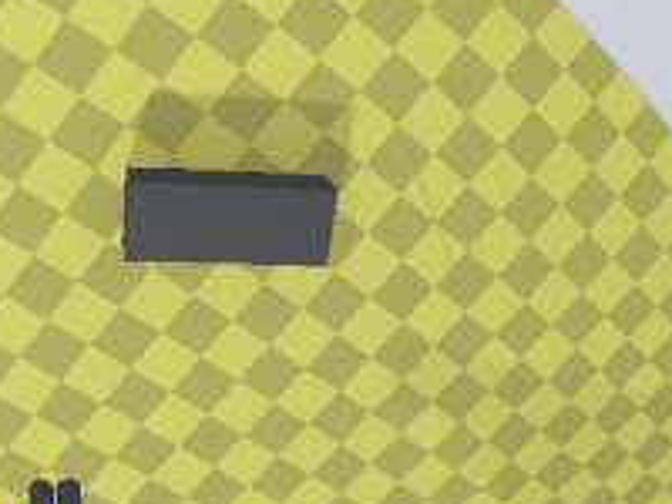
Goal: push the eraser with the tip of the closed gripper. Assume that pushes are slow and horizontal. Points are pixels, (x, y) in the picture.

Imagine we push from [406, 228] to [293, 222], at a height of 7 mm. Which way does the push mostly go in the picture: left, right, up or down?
left

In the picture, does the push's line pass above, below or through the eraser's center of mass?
Through it

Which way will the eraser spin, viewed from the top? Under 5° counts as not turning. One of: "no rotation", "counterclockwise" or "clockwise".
no rotation
